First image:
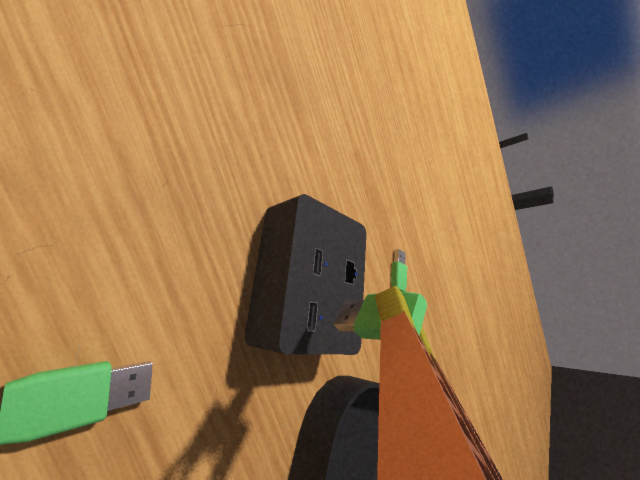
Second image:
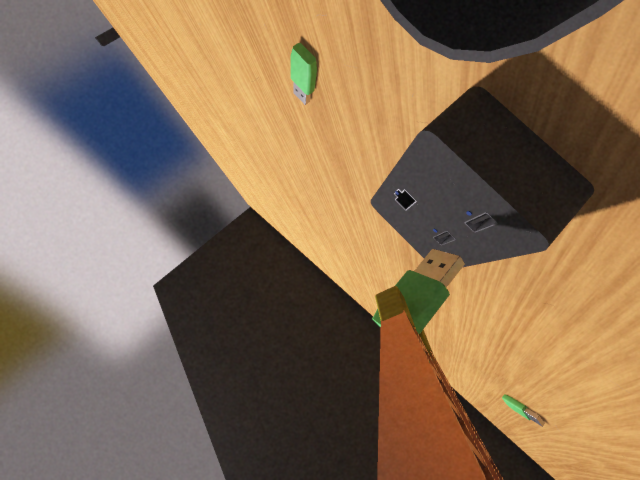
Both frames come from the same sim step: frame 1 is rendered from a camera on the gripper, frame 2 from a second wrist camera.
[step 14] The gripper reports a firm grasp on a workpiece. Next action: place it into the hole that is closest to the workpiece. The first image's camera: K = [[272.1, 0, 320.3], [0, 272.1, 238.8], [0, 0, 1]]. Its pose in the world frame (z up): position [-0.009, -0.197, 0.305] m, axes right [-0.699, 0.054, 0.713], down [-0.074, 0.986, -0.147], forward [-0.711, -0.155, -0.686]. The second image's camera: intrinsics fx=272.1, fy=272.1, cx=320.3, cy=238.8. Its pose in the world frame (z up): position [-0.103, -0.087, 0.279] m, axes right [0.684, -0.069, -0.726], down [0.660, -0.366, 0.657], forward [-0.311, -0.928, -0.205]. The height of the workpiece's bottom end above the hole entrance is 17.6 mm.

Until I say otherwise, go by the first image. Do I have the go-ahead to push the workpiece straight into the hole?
Not yet. Swing the workpiece's tail end 2.5° toward the bottom of the picture and 4.8° to the far side, pivoting on its leading end. Turn it 31.1° counterclockwise, as seen from its tail end. Shift the workpiece 1.2 mm toward the bottom of the picture. Then guide it straight in.
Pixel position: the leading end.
(342, 315)
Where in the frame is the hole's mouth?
(312, 316)
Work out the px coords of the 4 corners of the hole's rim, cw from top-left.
(310, 302), (317, 303), (314, 330), (307, 330)
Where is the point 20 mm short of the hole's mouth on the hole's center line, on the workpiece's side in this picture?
(346, 318)
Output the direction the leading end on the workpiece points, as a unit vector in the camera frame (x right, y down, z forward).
[-0.65, 0.21, 0.73]
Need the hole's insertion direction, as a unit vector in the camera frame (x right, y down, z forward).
[-0.71, 0.15, 0.69]
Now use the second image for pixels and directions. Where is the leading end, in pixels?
(448, 255)
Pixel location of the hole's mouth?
(479, 222)
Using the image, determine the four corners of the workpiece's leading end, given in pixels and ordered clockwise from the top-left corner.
(432, 248), (460, 255), (465, 264), (437, 255)
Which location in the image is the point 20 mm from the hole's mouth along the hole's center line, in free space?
(445, 259)
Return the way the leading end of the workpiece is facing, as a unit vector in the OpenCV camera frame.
[0.67, -0.72, 0.17]
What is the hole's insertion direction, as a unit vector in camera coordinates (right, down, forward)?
[0.73, -0.66, 0.20]
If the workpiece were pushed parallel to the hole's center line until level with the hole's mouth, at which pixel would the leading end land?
(478, 223)
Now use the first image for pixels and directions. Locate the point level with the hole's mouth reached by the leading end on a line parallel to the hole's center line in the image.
(312, 313)
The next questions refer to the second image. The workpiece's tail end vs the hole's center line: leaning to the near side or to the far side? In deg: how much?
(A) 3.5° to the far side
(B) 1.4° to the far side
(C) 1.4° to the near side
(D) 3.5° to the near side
A
